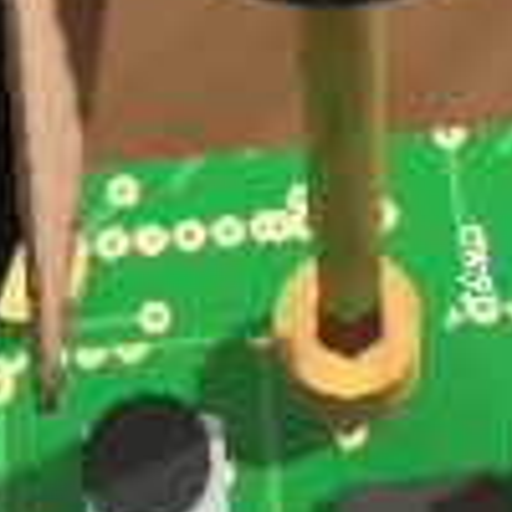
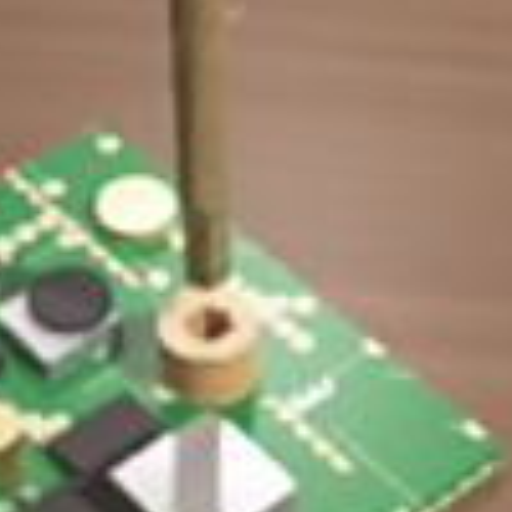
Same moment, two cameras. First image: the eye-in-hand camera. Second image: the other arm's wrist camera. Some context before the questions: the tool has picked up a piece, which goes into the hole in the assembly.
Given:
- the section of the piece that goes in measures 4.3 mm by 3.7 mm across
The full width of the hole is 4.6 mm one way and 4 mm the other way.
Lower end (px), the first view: (348, 288)
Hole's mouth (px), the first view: (347, 321)
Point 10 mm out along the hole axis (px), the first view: (345, 262)
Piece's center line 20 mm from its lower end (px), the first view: (343, 157)
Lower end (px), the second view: (206, 277)
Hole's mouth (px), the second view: (207, 322)
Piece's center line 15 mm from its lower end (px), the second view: (202, 144)
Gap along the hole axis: 6 mm
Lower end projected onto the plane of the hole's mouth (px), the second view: (208, 323)
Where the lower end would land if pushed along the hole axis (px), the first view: (349, 321)

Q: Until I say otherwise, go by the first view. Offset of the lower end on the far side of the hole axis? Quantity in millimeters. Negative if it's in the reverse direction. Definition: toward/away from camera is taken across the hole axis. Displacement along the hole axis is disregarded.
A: 0

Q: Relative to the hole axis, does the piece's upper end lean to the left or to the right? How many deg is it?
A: 0.0°

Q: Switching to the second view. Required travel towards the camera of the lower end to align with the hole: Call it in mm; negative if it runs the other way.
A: 0
